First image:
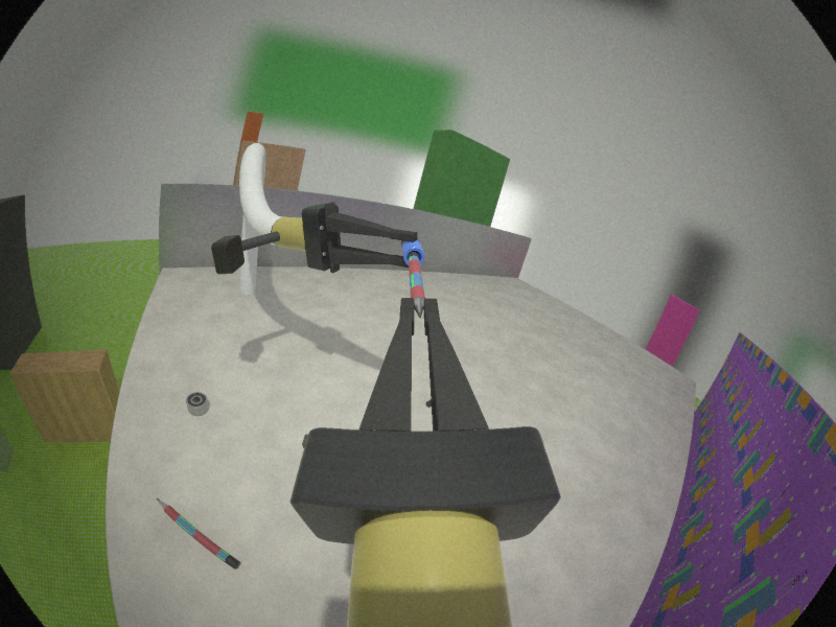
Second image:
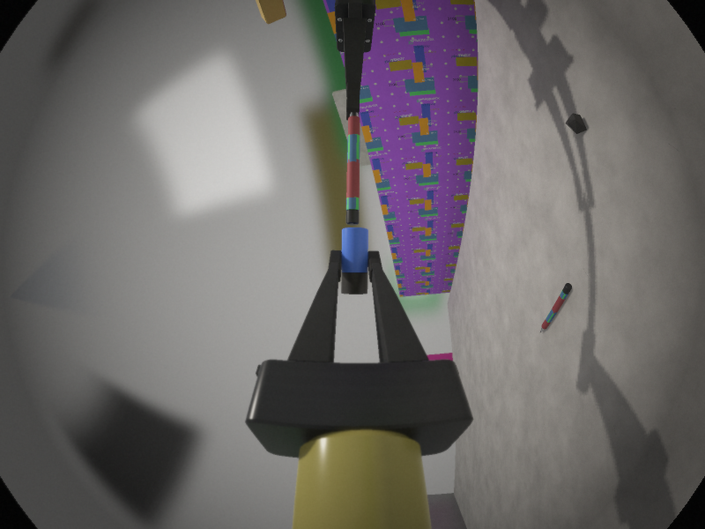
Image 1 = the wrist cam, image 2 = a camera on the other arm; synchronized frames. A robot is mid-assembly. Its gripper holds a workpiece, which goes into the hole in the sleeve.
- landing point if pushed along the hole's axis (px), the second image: [352, 229]
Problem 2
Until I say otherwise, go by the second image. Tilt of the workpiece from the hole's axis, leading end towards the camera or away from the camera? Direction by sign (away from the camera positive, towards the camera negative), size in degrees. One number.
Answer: 3
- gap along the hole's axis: 4 mm
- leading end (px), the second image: [352, 224]
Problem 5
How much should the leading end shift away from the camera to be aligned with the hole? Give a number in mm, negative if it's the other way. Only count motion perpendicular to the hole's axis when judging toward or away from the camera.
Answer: 2
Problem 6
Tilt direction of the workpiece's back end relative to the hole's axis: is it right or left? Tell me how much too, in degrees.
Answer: 0°
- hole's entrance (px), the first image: [414, 257]
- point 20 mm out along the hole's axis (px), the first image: [416, 264]
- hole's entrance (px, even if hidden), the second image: [355, 229]
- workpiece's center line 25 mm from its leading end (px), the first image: [414, 265]
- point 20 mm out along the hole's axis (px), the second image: [355, 205]
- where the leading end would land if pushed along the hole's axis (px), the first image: [412, 255]
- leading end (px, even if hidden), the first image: [413, 256]
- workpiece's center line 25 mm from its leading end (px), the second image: [352, 194]
